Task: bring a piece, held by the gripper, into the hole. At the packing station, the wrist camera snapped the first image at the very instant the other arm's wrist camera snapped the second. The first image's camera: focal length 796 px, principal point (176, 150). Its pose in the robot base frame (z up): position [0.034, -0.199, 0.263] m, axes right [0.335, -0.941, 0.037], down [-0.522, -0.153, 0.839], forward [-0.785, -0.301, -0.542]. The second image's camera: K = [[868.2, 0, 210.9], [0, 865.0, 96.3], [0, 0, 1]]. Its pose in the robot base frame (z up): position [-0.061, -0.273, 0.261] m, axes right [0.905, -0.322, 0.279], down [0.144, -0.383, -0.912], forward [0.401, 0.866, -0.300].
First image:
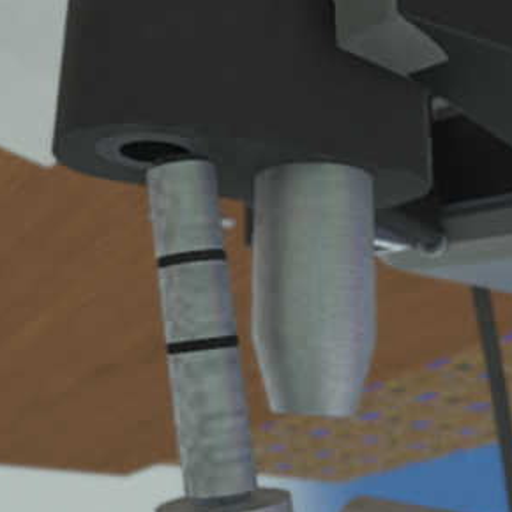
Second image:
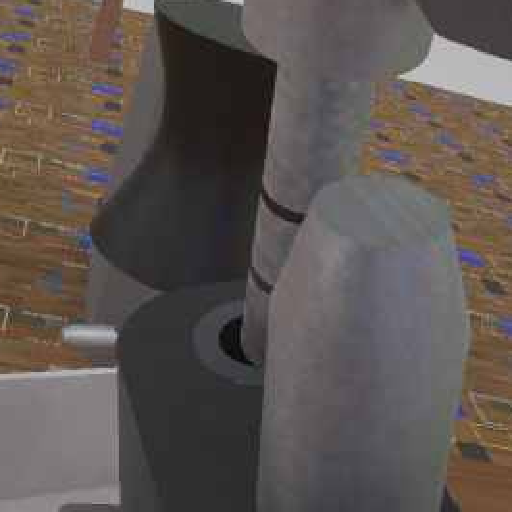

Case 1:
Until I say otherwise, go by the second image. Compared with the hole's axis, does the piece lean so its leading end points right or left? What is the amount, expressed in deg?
4 deg left

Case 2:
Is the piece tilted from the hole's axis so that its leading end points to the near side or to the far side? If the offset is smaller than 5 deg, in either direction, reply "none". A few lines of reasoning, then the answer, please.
If it were straight, the piece would be seen about 51° from end-on
It's seen about 41° from end-on
Its rear end leans 51 - 41 = 10° to the near side, so its leading end points to the far side
So: Far side

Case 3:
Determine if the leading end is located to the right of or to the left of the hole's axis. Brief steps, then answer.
Leading end at (278, 349), hole at (259, 340)
Gap along the axis ≈ 0.6 mm
Pushed straight in, it lands at (277, 355)
Its miss has a component of 19.1 px right
Scale that way ≈ 12.18 px/mm
Offset = 19.1 / 12.18 = 1.6 mm
So: Right

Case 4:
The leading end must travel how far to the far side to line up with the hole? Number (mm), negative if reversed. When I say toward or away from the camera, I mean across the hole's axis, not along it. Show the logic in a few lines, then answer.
The second image: leading end at (278, 349), hole at (259, 340)
The first image: leading end at (179, 159), hole at (154, 152)
Let g be the gap along the axis, d the offset away from the second image's camera, and s the offset to the right in the second image
s ≈ 1.6 mm
In the second image it looks -0.7 mm out along the axis: 0.78 g + 0.63 d - 0.01 s = -0.7
In the first image it looks 0.5 mm out along the axis: 0.95 g - 0.21 d - 0.23 s = 0.5
Solving: g = 0.5 mm, d = -1.7 mm
So: 1.7
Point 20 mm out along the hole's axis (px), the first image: (140, 372)
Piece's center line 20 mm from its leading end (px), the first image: (207, 379)
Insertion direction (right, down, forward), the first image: [0.05, -0.95, 0.31]
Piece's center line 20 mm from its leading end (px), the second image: (312, 156)
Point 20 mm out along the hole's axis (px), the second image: (272, 123)
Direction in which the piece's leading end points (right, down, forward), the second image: [-0.07, 0.83, 0.56]
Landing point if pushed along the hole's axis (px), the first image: (179, 153)
